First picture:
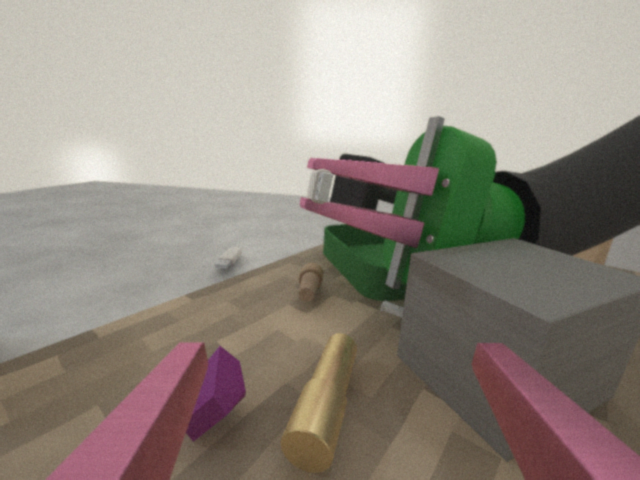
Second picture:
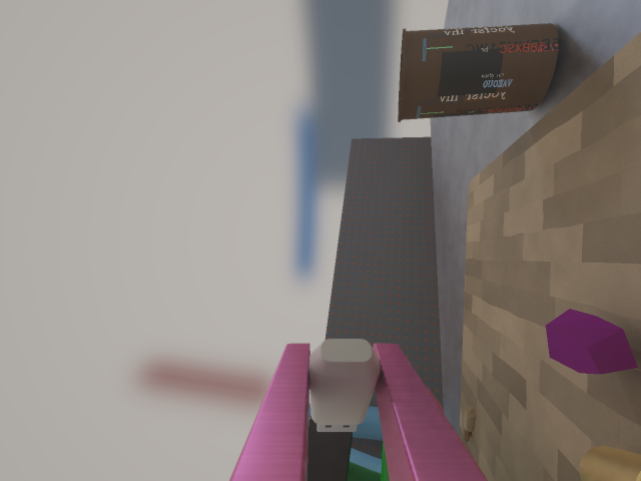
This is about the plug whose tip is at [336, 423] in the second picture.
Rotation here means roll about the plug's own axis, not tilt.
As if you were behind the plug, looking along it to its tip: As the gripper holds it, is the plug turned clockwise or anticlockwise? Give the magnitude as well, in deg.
0°

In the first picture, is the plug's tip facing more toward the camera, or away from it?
toward
